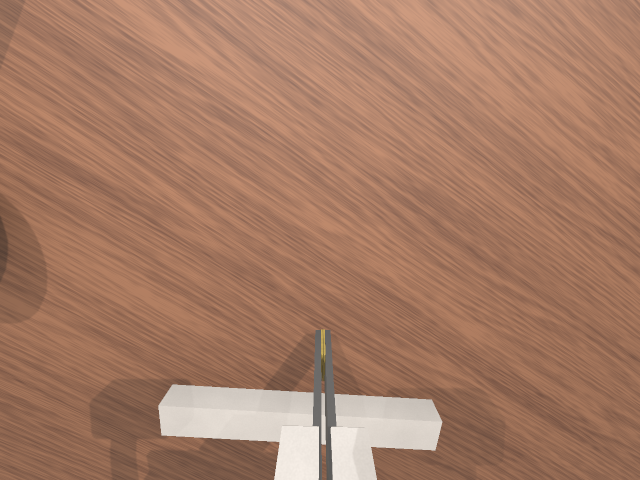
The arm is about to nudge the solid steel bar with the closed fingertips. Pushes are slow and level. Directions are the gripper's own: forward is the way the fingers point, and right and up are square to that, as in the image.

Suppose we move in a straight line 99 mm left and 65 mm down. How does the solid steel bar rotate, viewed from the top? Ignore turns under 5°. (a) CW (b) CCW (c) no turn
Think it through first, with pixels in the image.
The push goes from (322, 341) to (166, 423).
In the image, it goes mostly left.
The center of mass is at (301, 416).
The push's line passes above the center of mass.
Pushing left, above the center of mass, turns it counterclockwise.
Answer: b
